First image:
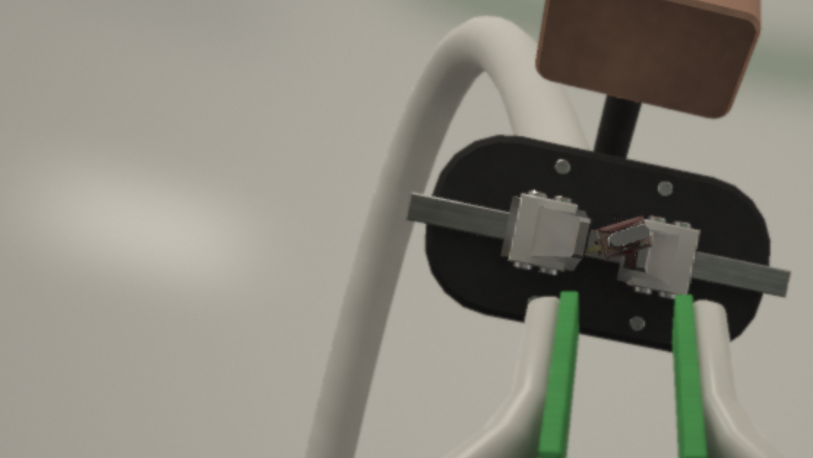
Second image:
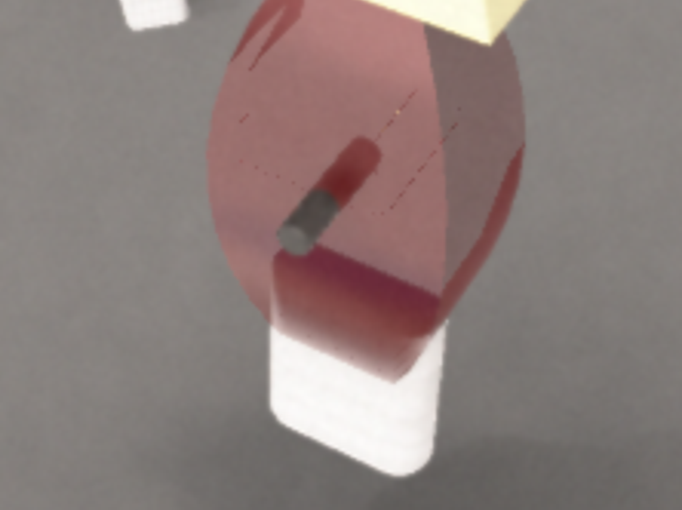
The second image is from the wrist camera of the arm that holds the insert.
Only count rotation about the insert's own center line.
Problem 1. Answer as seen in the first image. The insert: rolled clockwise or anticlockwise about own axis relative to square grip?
anticlockwise
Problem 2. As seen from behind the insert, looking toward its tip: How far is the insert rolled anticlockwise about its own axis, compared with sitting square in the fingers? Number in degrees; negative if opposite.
-29
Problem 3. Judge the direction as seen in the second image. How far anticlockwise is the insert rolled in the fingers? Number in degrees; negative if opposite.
-29
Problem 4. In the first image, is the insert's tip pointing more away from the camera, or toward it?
toward
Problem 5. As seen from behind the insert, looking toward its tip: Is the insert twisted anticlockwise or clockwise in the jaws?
clockwise
